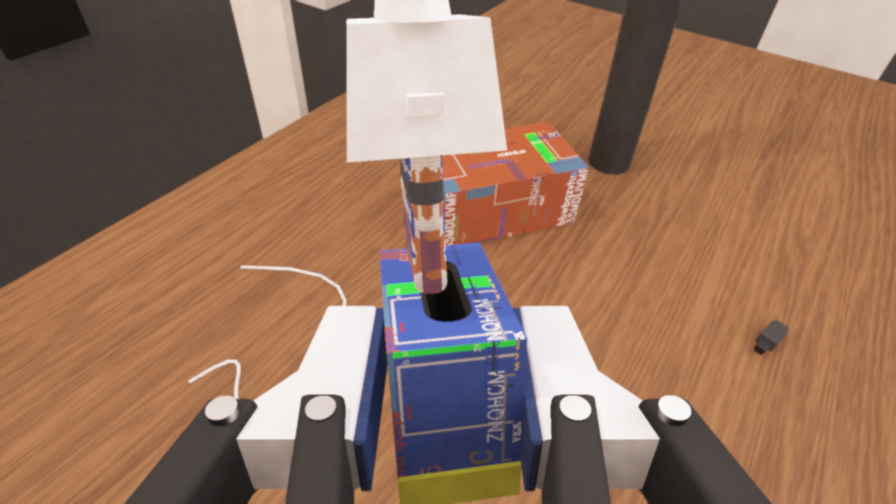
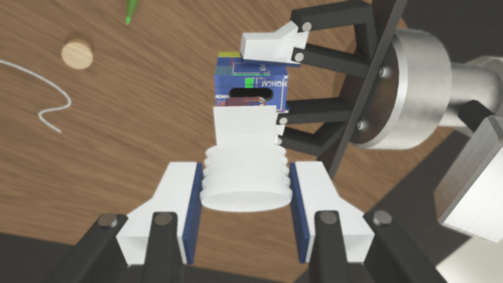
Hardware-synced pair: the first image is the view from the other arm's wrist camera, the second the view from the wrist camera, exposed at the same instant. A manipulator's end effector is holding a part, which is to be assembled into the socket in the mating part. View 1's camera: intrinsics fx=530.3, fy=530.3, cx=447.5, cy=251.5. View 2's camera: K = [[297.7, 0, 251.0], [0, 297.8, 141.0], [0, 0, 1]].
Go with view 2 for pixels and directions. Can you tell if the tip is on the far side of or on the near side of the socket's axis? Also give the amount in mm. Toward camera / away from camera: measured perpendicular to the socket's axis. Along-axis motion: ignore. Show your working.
View 2: tip at (245, 101), socket at (251, 94)
View 1: tip at (425, 267), socket at (441, 287)
Let g be the gap along the axis, d the offset away from view 2's camera, and s the offset to the right in view 2
s ≈ -3.1 mm
In view 2 it looks 3.5 mm out along the axis: 0.46 g + 0.89 d + 0.02 s = 3.5
In view 1 it looks 3.8 mm out along the axis: 0.88 g - 0.06 d - 0.48 s = 3.8
Solving: g = 2.8 mm, d = 2.6 mm
Answer: far side, 2.6 mm

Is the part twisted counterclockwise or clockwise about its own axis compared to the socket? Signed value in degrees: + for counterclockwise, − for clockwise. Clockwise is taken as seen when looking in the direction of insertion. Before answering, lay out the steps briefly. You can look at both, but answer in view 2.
Across its tip, its midline runs from (226, 102) to (264, 101)
Matched to the socket, that would run from (226, 101) to (264, 101)
So it's rolled about 1° counterclockwise
Answer: 1

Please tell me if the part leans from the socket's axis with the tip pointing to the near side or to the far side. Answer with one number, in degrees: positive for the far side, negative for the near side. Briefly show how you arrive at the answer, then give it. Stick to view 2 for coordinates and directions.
If it were straight, the part would be seen about 29° from end-on
It's seen about 29° from end-on
Its tail end leans 29 - 29 = 0°
Answer: 0

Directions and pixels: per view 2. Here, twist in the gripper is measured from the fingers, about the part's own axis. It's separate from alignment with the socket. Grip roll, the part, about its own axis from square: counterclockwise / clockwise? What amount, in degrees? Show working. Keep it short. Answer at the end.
Across its tip, its midline runs from (226, 102) to (264, 101)
Square in the fingers, that would run from (226, 101) to (264, 101)
So it's rolled about 1° counterclockwise
Answer: counterclockwise, 1°
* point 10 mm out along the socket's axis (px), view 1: (440, 237)
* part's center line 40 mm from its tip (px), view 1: (411, 32)
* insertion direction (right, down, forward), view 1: [0.02, 0.91, 0.42]
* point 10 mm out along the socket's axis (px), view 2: (251, 104)
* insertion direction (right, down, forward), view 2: [-0.02, -0.59, 0.81]
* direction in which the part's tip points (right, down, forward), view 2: [-0.02, -0.60, 0.80]
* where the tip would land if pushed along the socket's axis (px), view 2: (245, 99)
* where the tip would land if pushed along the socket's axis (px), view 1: (425, 281)

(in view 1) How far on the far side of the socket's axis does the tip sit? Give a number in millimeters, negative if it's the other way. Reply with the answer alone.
2.7
